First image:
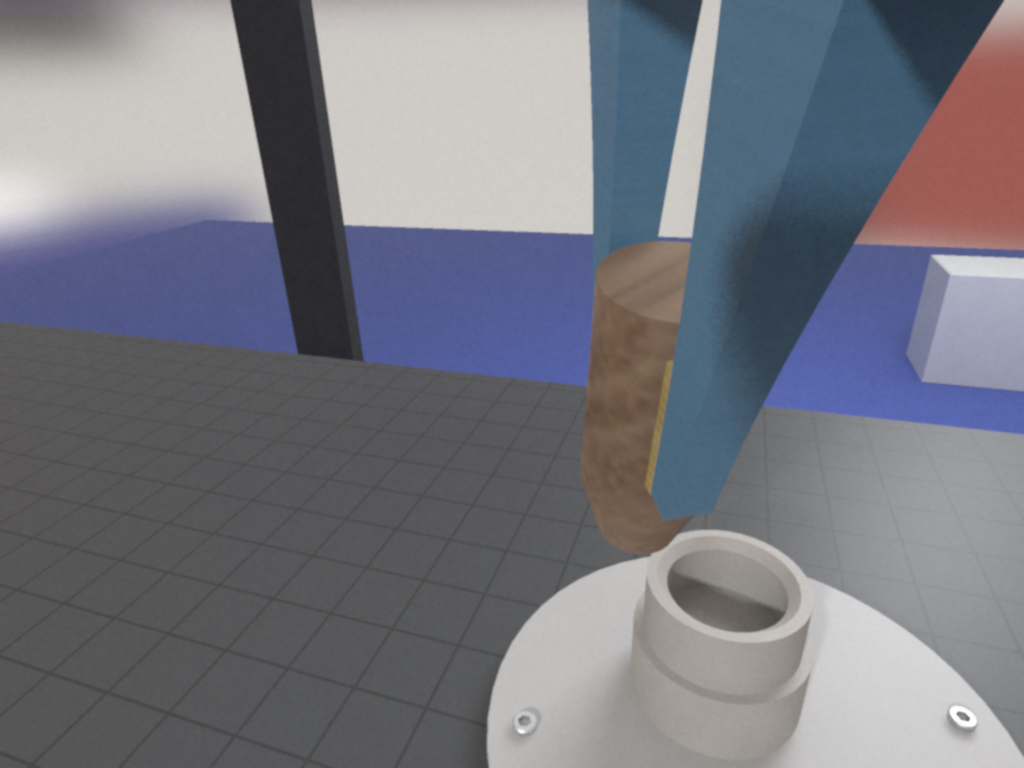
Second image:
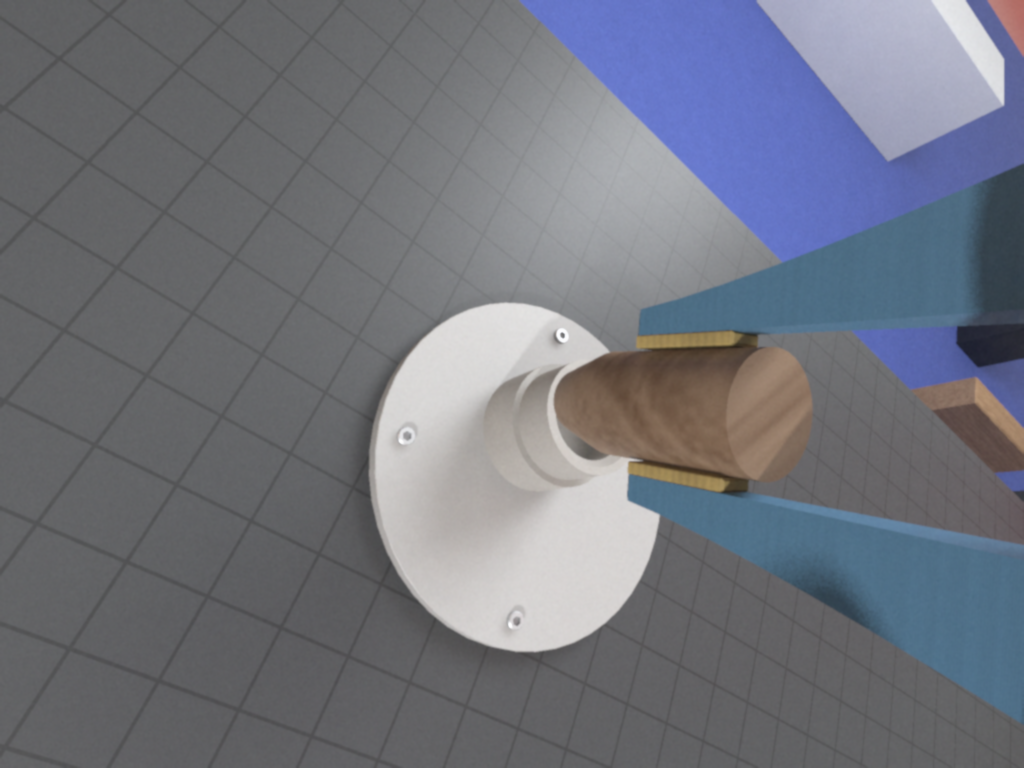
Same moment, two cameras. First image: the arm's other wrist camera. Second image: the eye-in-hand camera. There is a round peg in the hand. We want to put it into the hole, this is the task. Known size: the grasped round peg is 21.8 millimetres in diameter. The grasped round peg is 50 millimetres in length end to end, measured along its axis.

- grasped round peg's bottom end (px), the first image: (636, 522)
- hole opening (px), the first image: (727, 579)
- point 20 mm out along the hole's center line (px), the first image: (739, 496)
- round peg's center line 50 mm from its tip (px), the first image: (678, 280)
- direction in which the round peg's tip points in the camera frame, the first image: [0.01, 0.78, 0.63]
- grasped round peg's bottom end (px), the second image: (578, 400)
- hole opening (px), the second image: (594, 416)
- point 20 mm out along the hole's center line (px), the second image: (648, 402)
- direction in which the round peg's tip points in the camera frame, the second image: [-0.53, -0.02, 0.85]
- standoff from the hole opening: 18 mm
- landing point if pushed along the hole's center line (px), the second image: (534, 413)
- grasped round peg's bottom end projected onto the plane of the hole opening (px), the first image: (632, 595)
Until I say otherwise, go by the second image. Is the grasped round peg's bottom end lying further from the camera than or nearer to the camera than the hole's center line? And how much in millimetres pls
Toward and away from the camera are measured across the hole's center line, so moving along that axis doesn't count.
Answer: nearer, 19 mm
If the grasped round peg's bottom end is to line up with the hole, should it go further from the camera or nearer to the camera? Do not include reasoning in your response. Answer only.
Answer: further
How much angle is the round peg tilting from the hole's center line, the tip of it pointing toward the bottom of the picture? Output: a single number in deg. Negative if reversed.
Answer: -13
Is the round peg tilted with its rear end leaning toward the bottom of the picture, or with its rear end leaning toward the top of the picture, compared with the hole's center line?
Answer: down
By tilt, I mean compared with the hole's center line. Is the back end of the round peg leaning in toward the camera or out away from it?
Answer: toward
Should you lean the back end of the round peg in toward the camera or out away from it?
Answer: away
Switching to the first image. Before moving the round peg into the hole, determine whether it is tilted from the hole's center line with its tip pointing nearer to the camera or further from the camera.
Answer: further
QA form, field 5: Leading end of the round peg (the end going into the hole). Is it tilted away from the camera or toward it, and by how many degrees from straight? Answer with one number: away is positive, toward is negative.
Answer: 13°
